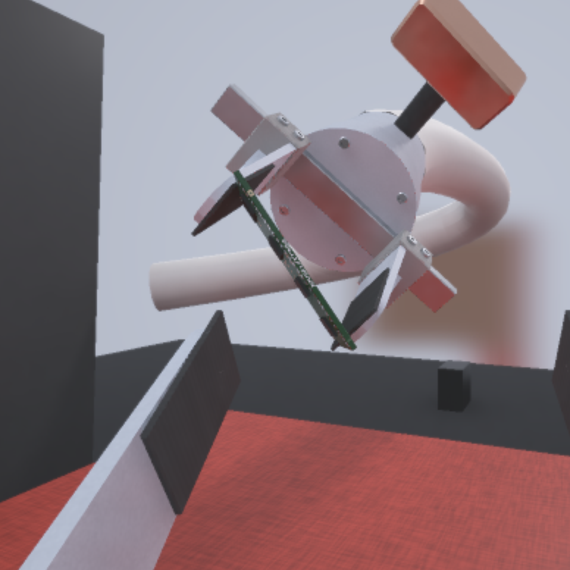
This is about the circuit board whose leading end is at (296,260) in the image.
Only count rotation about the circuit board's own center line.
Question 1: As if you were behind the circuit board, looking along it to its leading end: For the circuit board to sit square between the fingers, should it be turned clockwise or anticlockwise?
clockwise
